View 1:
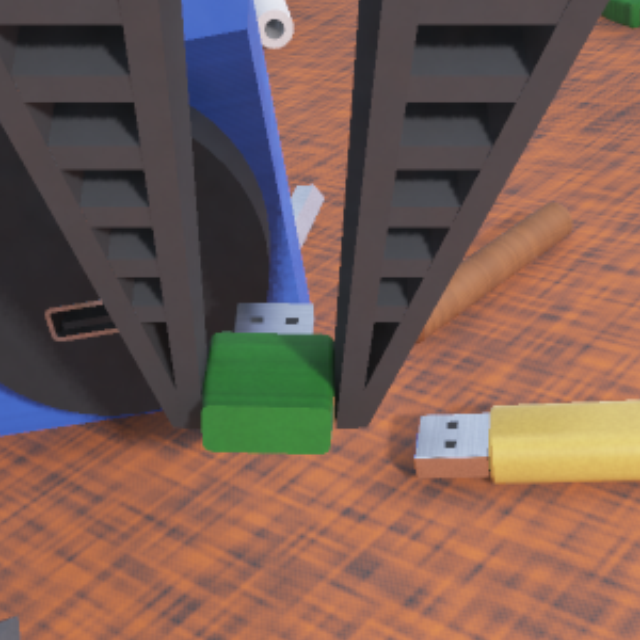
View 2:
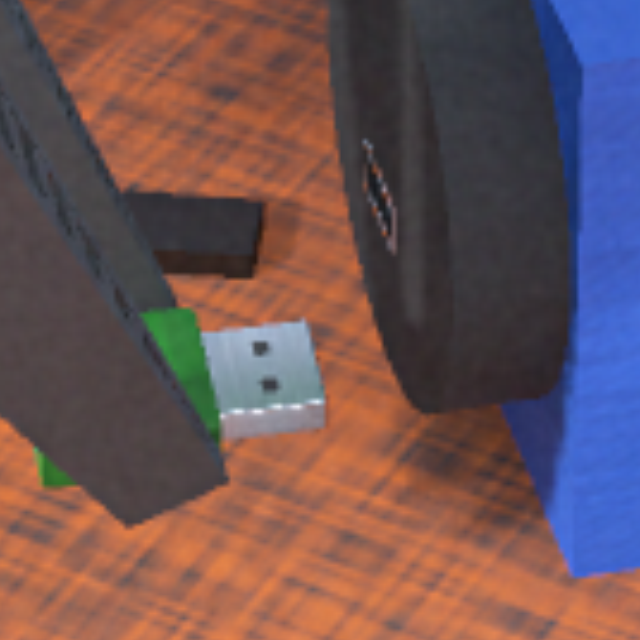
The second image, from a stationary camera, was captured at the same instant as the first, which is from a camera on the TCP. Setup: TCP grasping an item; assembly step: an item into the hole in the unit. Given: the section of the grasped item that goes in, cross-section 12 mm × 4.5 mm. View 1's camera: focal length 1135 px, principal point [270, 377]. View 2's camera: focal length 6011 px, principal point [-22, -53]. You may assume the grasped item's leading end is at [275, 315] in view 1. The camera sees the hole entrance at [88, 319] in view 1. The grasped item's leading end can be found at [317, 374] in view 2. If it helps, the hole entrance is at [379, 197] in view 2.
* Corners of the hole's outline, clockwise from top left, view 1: [49, 313], [119, 301], [126, 326], [57, 337]
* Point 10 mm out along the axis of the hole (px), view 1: [79, 349]
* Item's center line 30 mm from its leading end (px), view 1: [266, 424]
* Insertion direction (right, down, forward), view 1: [0.00, -0.53, 0.85]
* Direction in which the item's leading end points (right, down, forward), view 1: [0.05, -0.54, 0.84]
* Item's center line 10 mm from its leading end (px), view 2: [226, 385]
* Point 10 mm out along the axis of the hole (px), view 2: [293, 210]
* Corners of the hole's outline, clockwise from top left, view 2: [366, 147], [393, 212], [393, 247], [366, 183]
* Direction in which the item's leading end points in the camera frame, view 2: [0.99, -0.11, 0.09]
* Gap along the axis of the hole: 15.2 mm
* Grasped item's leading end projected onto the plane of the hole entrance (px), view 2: [454, 353]
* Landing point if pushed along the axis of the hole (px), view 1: [275, 271]

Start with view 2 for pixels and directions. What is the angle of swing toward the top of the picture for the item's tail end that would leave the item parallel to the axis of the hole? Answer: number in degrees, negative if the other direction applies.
-2

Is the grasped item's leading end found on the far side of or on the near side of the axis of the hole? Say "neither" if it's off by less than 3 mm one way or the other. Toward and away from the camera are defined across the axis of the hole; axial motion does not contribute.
Near side

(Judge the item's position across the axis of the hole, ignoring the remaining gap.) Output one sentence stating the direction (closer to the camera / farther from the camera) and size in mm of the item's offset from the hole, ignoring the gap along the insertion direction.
The item is 28.4 mm closer to the camera.

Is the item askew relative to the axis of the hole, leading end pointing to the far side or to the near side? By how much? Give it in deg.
Near side, 2°

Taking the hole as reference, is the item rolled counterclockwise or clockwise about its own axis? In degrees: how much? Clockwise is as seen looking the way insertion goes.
Clockwise, 10°

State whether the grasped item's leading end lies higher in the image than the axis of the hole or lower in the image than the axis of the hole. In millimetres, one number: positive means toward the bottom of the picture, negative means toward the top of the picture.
18.1

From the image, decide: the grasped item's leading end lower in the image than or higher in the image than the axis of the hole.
Lower
